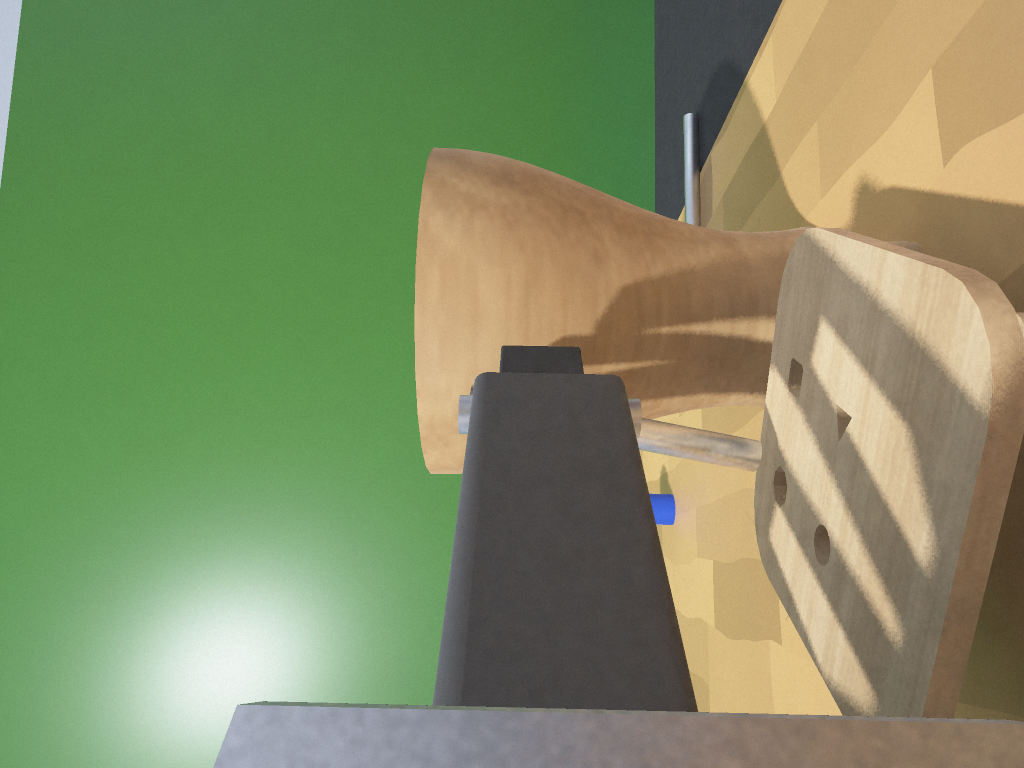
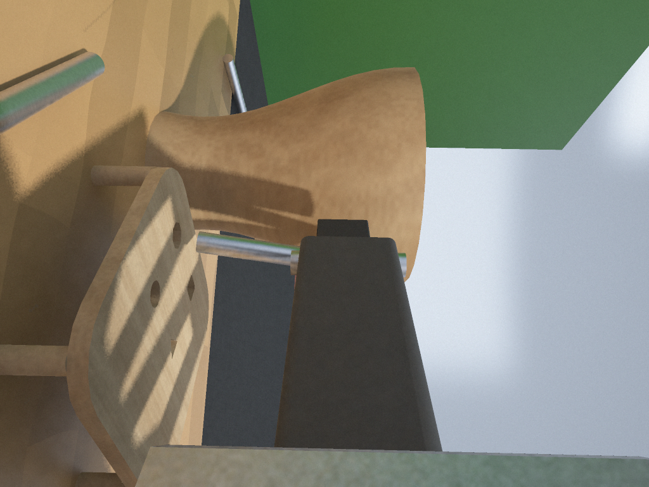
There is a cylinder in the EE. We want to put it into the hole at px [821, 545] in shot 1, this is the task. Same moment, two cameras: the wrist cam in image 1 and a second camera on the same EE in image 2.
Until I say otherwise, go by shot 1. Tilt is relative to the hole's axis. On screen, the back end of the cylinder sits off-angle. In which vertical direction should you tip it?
Down

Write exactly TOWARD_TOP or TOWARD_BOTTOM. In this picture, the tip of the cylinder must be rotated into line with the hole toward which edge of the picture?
TOWARD_TOP

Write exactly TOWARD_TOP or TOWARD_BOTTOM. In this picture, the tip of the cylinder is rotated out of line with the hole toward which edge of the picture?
TOWARD_BOTTOM

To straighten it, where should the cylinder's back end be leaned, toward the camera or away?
It should be leaned away from the camera.

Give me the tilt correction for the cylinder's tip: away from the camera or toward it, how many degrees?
Toward the camera, 4°

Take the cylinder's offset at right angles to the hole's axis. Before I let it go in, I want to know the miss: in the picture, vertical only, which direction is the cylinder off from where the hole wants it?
Up

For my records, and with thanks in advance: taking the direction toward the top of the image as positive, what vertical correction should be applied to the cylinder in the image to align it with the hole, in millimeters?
-14.2 mm

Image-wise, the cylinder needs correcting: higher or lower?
Lower

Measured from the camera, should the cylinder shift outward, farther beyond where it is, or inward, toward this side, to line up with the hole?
Inward

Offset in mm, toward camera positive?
-18.4 mm

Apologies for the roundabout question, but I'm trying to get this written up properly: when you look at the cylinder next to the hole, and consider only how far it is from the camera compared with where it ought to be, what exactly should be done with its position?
Move it closer to the camera
